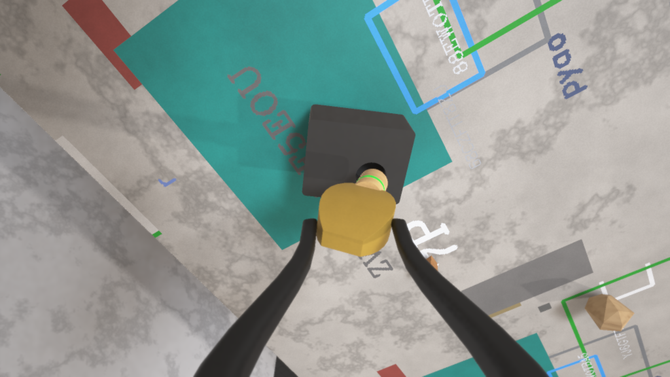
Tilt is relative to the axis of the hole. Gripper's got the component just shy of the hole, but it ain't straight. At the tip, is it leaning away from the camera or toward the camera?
Away
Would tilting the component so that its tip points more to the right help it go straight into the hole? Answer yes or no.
no
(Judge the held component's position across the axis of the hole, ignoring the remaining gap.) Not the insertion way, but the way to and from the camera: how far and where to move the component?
2.5 mm farther from the camera
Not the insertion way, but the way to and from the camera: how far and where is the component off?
2.5 mm too close to the camera
